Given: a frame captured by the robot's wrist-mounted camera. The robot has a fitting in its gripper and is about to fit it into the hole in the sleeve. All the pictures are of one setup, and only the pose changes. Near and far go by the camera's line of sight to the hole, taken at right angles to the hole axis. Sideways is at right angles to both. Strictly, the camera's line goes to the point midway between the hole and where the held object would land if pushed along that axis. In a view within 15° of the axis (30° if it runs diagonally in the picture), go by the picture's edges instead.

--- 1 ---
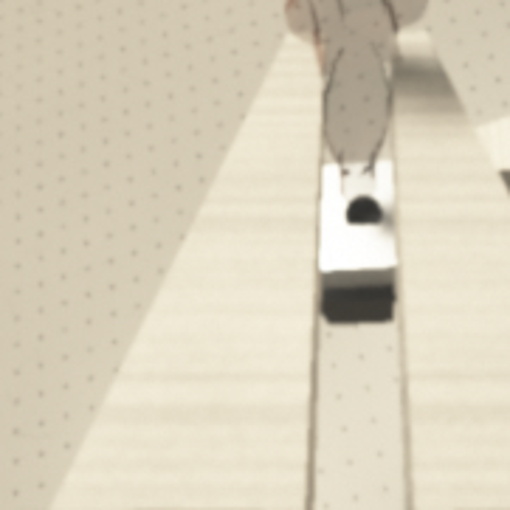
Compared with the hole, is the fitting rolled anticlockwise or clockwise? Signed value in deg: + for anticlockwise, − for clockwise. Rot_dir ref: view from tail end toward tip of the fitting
13
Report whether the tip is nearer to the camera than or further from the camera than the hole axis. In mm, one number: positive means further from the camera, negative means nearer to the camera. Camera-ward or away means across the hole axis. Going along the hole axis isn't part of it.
1
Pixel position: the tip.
[357, 191]
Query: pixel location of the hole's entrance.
[363, 213]

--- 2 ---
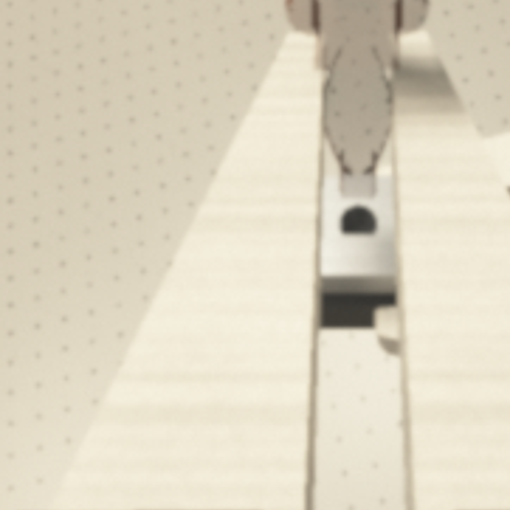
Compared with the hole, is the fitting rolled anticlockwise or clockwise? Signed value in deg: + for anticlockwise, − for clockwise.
0
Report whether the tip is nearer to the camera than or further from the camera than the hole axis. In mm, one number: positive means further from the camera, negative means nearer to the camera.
0
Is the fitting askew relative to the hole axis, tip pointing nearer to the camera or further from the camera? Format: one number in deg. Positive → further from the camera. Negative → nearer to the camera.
0
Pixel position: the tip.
[358, 191]
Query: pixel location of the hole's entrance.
[358, 223]

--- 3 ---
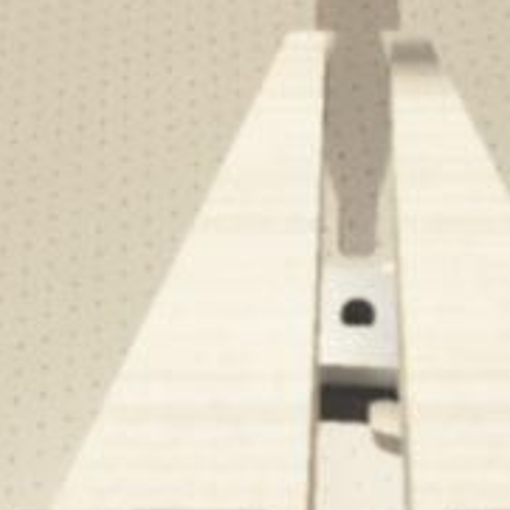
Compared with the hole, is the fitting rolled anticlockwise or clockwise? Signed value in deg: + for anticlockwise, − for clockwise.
3
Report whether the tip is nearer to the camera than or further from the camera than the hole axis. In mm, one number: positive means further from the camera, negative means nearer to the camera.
-3
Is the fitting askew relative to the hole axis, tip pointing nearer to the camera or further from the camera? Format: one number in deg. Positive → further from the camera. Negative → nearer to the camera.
-11
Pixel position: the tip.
[357, 250]
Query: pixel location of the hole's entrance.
[357, 315]

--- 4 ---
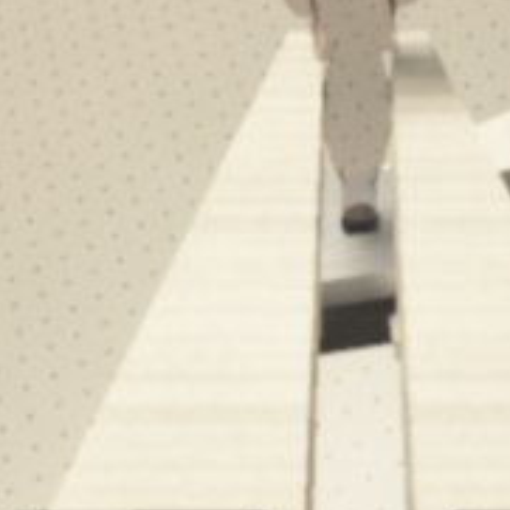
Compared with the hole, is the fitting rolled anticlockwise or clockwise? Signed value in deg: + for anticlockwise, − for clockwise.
0
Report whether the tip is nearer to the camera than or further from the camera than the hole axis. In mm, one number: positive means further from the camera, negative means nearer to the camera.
0
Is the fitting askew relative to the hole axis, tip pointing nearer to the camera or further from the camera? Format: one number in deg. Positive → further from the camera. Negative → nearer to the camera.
0
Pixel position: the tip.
[360, 211]
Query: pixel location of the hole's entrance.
[360, 222]

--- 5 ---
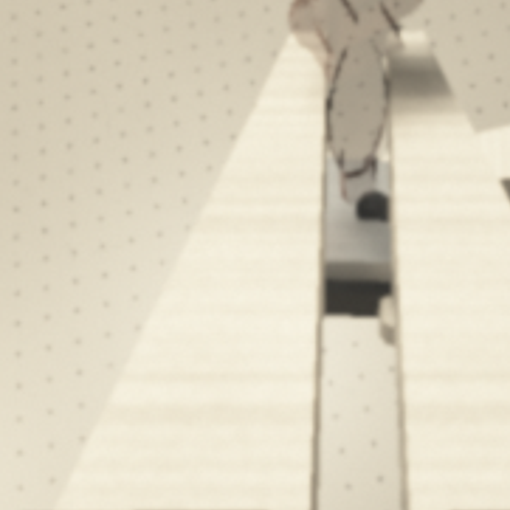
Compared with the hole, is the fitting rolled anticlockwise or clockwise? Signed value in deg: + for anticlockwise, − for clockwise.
29
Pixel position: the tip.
[358, 191]
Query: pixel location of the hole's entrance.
[374, 209]

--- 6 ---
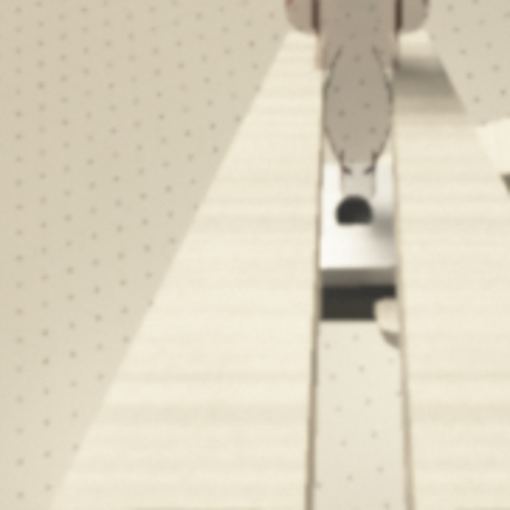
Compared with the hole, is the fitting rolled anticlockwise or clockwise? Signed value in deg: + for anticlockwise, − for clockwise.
0
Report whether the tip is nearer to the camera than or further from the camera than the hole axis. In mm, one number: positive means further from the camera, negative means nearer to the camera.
1
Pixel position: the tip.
[358, 191]
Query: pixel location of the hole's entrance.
[353, 213]

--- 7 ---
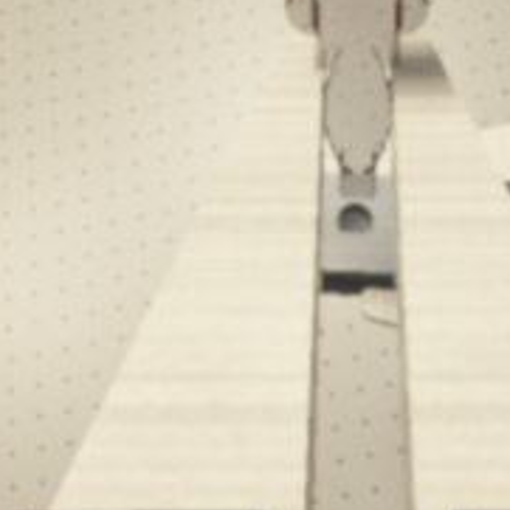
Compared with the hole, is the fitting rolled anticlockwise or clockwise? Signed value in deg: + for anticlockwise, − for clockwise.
1
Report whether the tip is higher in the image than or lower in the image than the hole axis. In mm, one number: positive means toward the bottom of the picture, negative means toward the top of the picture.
0
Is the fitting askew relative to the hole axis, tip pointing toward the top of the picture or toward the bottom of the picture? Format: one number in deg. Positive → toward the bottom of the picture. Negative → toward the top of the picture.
11
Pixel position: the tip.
[358, 191]
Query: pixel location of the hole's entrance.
[355, 221]

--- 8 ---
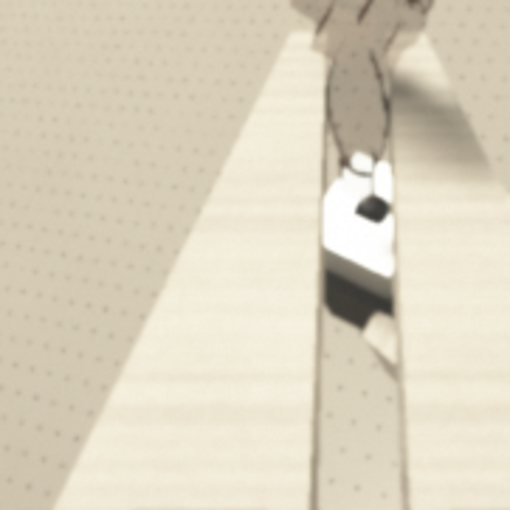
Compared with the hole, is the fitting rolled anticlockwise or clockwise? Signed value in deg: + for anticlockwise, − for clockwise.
3
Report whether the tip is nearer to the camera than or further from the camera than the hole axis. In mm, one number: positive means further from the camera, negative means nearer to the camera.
-2
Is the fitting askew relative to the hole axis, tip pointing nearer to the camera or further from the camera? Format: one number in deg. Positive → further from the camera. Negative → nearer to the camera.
16
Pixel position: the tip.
[358, 191]
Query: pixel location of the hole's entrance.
[371, 211]
